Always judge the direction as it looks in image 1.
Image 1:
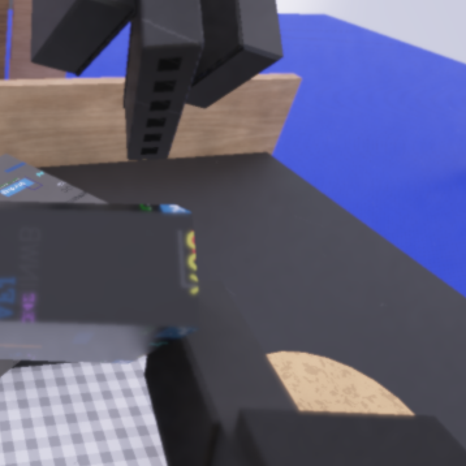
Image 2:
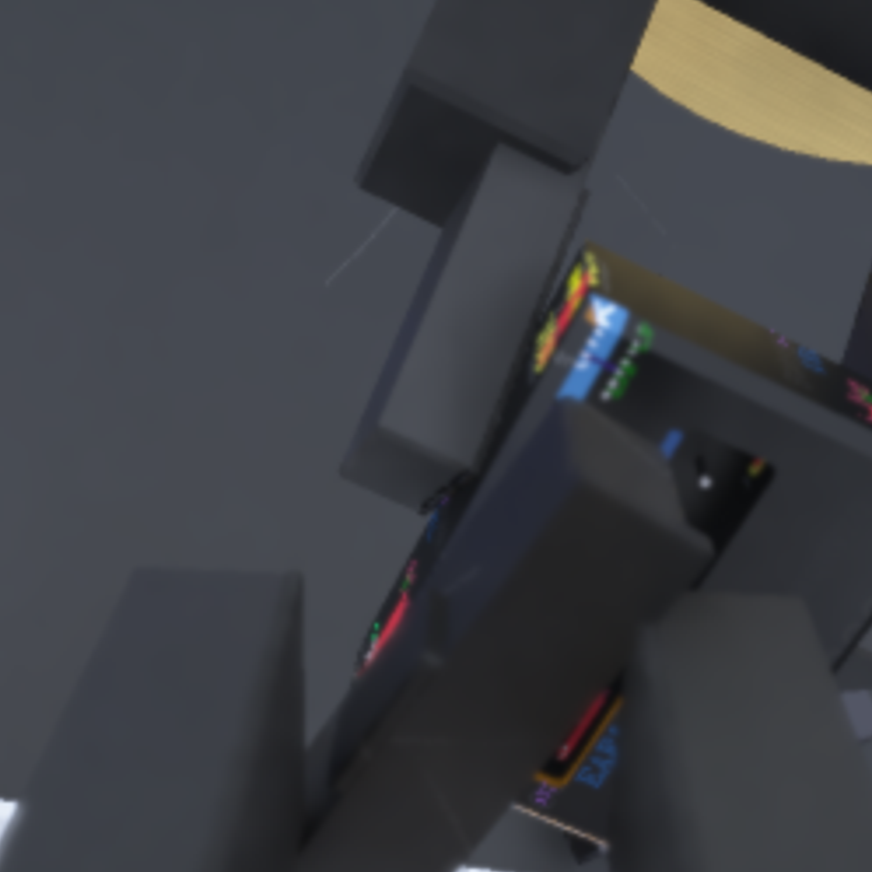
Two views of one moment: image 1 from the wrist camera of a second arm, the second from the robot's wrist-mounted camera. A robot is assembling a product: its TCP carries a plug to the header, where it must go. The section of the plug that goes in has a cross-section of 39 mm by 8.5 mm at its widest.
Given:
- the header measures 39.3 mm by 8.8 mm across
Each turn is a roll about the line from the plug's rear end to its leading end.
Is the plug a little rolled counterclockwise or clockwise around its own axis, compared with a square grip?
Counterclockwise
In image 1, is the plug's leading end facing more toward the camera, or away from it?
Toward
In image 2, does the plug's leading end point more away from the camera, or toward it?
Away
